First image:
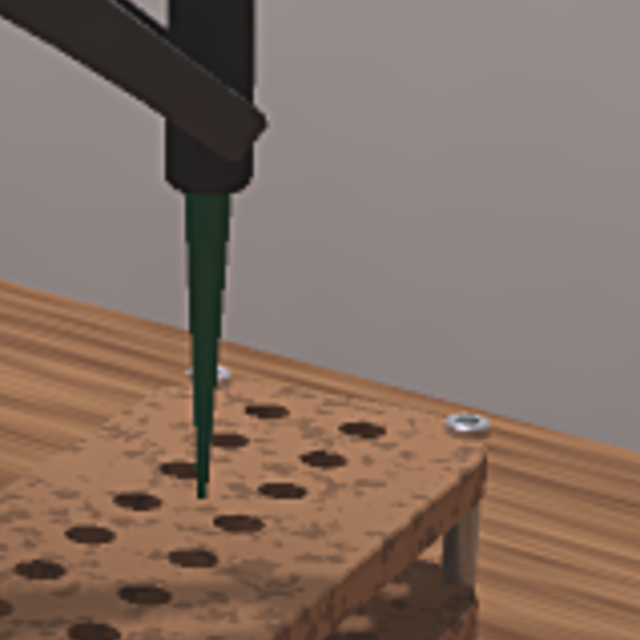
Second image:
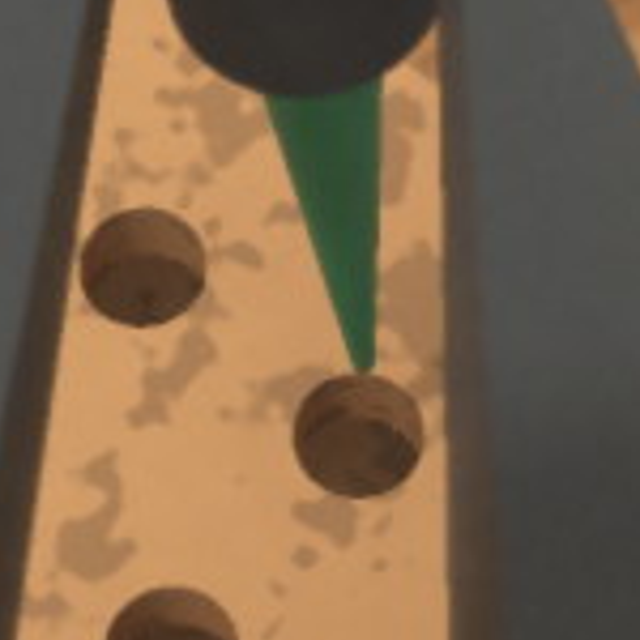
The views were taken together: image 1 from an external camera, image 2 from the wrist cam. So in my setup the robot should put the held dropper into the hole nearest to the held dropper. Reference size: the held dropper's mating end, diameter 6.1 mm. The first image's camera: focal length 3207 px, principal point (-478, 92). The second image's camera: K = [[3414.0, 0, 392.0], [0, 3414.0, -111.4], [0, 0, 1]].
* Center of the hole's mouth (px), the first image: (193, 558)
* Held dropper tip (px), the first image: (202, 497)
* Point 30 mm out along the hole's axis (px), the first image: (202, 337)
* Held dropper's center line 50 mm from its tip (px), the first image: (209, 117)
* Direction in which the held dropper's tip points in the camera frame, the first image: [0.02, 0.98, 0.19]
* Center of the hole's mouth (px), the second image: (358, 434)
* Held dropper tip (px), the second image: (363, 361)
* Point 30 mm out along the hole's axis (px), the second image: (357, 197)
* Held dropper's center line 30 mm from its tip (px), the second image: (324, 102)
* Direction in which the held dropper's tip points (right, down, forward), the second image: [0.05, 0.48, 0.88]
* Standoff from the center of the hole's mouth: 8 mm
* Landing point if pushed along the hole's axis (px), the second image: (363, 420)
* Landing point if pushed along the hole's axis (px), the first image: (199, 558)
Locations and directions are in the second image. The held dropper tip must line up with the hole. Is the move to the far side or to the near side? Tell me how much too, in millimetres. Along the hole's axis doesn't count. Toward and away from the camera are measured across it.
Near side, 1 mm
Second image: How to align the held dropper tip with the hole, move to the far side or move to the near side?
Near side
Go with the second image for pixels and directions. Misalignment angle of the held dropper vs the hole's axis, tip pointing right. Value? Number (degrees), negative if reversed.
3.0
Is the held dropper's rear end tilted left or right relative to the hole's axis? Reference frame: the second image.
Left
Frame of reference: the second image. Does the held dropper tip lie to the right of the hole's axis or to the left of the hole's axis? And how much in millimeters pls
0 mm
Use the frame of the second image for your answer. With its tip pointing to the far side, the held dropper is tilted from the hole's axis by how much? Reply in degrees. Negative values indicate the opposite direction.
0.3
